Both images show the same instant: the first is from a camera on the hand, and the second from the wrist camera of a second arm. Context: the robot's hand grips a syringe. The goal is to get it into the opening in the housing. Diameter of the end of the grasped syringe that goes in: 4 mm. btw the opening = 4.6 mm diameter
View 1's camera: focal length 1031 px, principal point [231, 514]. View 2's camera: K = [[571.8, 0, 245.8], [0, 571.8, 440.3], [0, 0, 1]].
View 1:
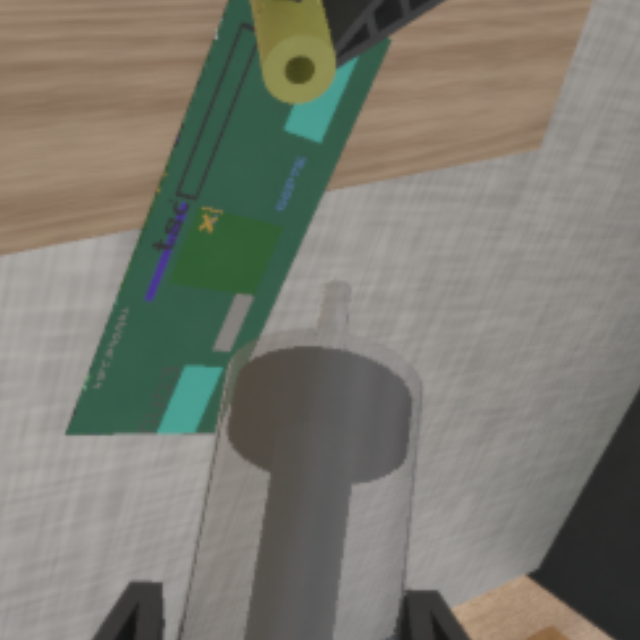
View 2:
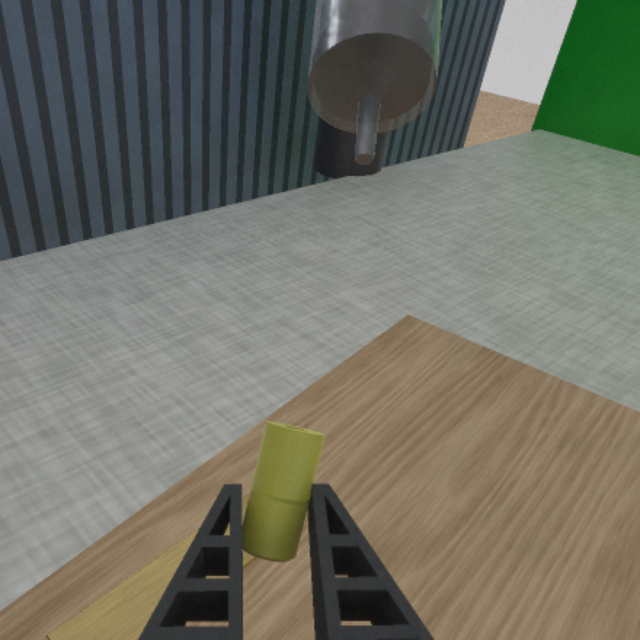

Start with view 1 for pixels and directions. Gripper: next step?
Tilt the syringe's back end 15 deg to the right and 8 deg nearer to the camera, pivoting on its tip. Move the syringe 0.7 mm to the right and 0.9 mm further from the camera. Then push it straight in.
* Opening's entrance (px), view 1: [299, 70]
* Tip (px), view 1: [338, 288]
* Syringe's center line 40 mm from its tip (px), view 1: [295, 591]
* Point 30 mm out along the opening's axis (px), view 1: [325, 195]
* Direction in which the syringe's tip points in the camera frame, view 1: [0.16, -0.90, 0.42]
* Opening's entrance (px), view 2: [295, 428]
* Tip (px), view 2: [364, 159]
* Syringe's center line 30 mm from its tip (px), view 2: [376, 15]
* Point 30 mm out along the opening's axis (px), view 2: [334, 264]
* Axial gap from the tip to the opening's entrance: 48.8 mm
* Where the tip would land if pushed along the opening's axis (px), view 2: [300, 429]
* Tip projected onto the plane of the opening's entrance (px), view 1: [294, 65]
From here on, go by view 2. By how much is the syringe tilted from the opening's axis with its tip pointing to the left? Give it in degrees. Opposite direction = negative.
-7
